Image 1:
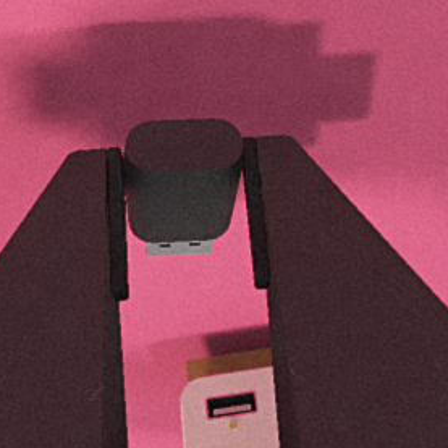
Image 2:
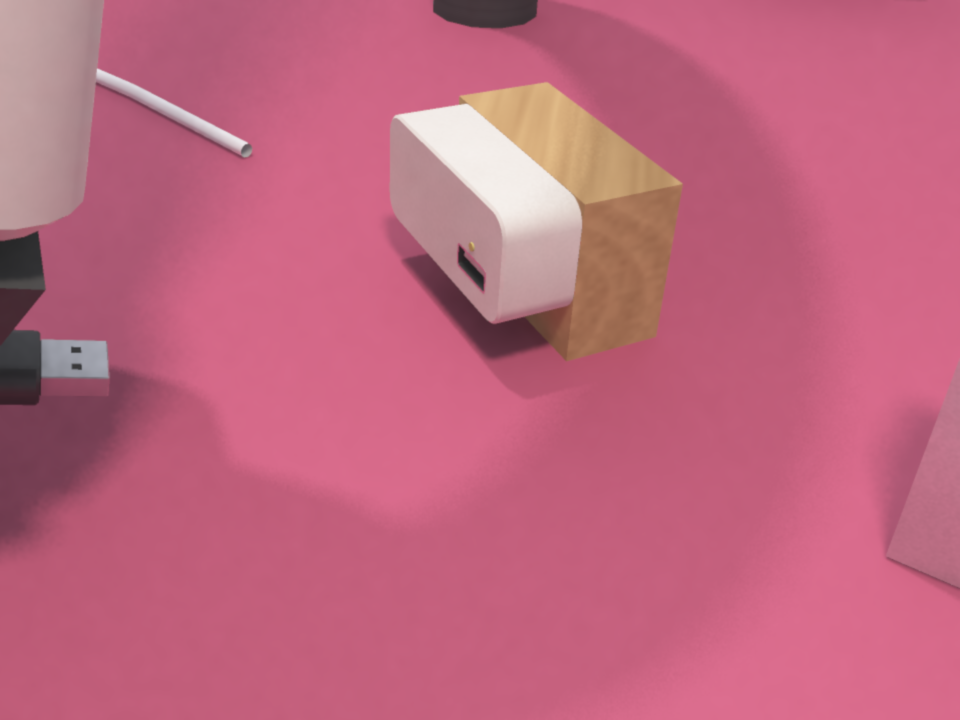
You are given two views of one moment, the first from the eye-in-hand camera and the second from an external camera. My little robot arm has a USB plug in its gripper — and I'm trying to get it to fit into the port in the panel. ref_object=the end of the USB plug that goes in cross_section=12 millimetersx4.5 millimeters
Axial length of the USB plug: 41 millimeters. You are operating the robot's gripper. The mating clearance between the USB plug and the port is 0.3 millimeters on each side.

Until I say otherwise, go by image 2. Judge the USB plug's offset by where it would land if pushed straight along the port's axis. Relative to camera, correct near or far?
Near
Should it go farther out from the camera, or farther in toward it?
Farther in toward the camera, 2.3 mm.
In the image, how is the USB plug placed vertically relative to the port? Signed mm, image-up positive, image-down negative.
-3.4 mm
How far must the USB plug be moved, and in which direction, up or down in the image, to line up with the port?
3.4 mm up
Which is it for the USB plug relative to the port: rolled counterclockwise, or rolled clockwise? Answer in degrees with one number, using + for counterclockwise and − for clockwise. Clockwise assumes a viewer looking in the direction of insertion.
-2
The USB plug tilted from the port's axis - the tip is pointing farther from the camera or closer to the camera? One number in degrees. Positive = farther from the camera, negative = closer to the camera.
-2
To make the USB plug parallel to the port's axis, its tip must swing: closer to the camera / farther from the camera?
Farther
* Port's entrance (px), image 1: (231, 405)
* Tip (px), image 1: (178, 243)
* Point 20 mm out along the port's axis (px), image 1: (221, 377)
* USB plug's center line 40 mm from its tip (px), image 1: (184, 145)
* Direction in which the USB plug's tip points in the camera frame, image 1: [-0.08, 0.45, 0.89]
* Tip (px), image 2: (107, 368)
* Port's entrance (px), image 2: (471, 268)
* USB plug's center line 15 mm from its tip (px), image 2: (22, 366)
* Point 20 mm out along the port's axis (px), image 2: (385, 287)
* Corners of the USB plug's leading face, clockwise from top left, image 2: (107, 340), (109, 378), (108, 397), (106, 359)
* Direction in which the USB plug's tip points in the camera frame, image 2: [0.93, 0.02, 0.37]
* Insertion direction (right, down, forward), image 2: [0.89, -0.23, 0.40]
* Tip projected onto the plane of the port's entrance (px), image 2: (470, 284)
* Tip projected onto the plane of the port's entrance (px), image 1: (229, 389)
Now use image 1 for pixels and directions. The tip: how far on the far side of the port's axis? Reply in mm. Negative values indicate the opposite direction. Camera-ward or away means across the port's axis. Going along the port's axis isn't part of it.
4.0
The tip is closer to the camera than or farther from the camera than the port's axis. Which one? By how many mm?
Farther, 4.0 mm
